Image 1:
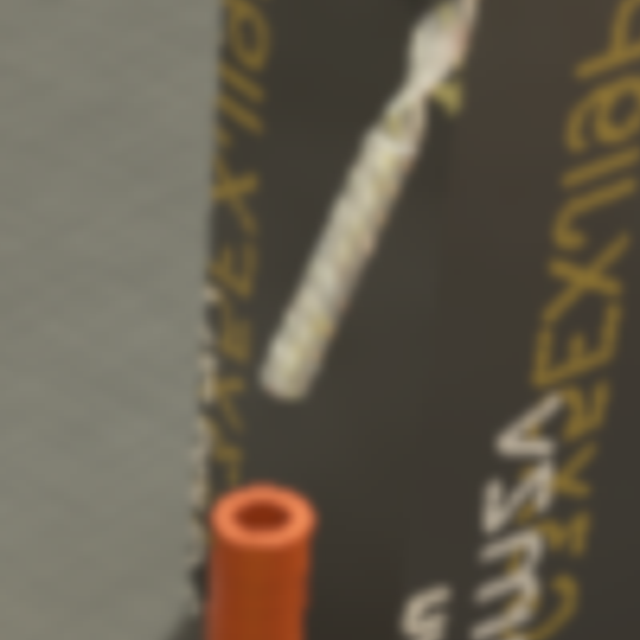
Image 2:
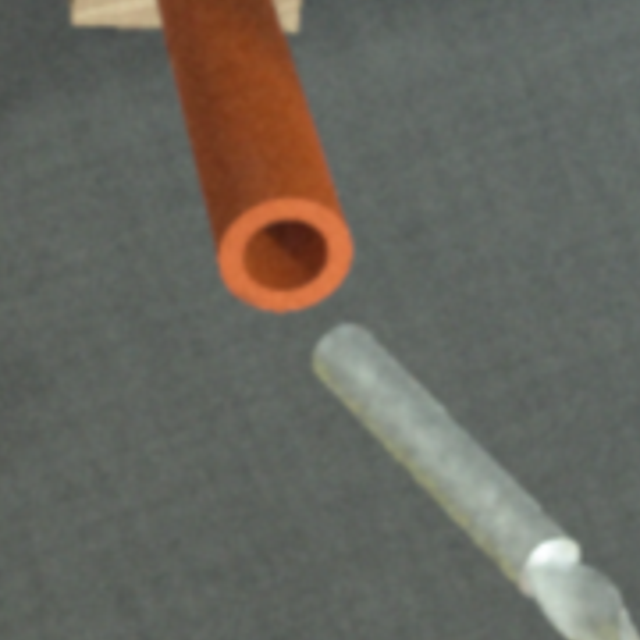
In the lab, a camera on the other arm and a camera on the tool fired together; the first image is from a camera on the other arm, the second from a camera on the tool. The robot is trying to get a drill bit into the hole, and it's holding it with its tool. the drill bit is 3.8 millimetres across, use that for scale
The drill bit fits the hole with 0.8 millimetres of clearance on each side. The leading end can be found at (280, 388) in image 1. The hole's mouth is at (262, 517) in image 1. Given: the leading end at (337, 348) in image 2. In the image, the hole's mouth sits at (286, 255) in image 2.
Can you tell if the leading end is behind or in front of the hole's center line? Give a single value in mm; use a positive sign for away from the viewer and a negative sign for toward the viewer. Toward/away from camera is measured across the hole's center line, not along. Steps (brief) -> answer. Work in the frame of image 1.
Image 1: leading end at (280, 388), hole at (262, 517)
Image 2: leading end at (337, 348), hole at (286, 255)
Let g be the gap along the axis, d the offset away from image 1's camera, and s the offset to the right in image 1
s ≈ 0.7 mm
In image 1 it looks 10.7 mm out along the axis: 0.83 g + 0.56 d = 10.7
In image 2 it looks 6.1 mm out along the axis: 0.55 g - 0.64 d + 0.54 s = 6.1
Solving: g = 12.0 mm, d = 1.4 mm
=> 1.4
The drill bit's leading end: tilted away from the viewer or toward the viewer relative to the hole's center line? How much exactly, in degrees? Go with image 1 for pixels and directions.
Toward, 8°
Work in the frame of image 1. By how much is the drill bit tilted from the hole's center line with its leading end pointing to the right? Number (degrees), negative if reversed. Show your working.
Leading end at (280, 388)
30 mm back along its center line: (433, 55)
If it were straight, that would be at (306, 55)
The difference has a component of 127.8 px to the right
At about 12.8 px/mm, that's 127.8 / 12.8 = 10.0 mm
Its back end leans asin(10.0 / 30) = 19° that way, so its leading end points to the left
=> -19
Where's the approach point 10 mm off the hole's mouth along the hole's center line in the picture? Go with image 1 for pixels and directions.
(269, 417)
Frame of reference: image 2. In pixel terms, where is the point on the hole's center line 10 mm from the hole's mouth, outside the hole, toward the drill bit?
(310, 344)
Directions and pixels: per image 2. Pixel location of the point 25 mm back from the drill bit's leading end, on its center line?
(575, 594)
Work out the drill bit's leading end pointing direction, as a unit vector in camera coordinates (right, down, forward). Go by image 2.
[-0.61, -0.54, 0.59]
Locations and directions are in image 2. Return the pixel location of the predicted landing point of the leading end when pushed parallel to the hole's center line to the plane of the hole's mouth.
(306, 242)
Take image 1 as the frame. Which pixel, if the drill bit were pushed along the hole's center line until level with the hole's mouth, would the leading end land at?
(271, 508)
